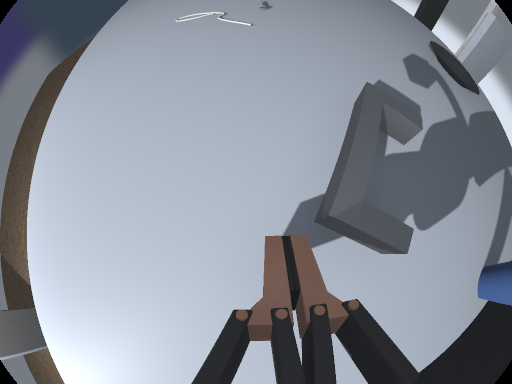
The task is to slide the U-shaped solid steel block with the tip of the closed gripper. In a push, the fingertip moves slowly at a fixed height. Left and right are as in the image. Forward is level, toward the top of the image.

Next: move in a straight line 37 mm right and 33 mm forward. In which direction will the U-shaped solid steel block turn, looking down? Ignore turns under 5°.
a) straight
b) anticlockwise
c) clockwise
a

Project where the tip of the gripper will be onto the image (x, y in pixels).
(336, 195)

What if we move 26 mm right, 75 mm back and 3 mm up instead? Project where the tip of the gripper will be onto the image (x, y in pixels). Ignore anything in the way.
(322, 351)

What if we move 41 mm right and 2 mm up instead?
(347, 244)

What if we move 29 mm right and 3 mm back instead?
(328, 249)

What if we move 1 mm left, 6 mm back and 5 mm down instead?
(281, 256)

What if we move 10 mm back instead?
(284, 263)
